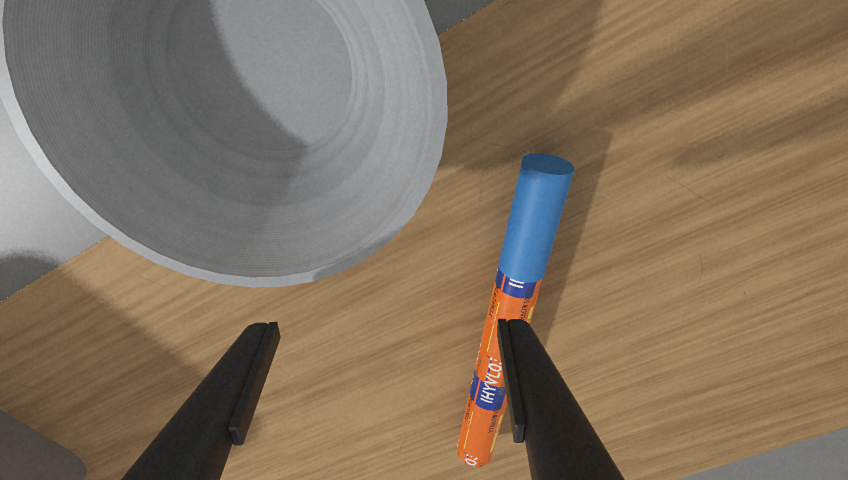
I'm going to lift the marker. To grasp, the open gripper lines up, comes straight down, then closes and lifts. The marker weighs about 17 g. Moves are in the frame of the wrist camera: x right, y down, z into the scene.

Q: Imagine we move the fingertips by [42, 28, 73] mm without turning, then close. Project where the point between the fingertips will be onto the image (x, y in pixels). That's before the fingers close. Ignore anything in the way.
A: [505, 367]

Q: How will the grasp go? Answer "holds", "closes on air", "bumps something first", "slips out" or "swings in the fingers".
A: holds

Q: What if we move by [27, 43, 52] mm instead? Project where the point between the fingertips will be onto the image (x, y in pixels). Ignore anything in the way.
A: [472, 423]

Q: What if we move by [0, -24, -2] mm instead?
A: [387, 236]

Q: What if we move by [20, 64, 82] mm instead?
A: [448, 448]

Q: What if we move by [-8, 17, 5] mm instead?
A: [358, 384]

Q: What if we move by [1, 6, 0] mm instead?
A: [391, 350]

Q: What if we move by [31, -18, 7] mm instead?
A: [500, 259]

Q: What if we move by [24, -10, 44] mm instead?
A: [465, 276]
